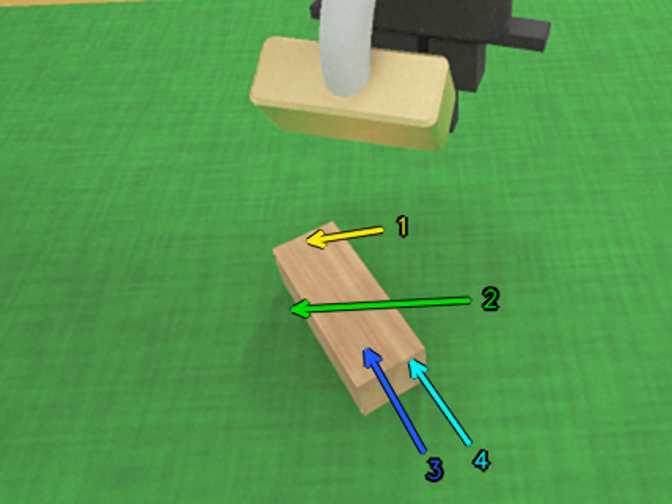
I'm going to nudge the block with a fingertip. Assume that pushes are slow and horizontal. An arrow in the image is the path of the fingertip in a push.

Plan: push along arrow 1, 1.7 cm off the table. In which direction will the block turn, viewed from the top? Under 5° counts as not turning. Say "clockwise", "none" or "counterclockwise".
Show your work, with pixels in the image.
The push goes from (381, 229) to (309, 241).
In the image, it goes mostly left.
The center of mass is at (347, 312). Projected to the push's height, it's at (345, 306).
The push's line passes above the center of mass.
Pushing left, above the center of mass, turns it counterclockwise.
Answer: counterclockwise
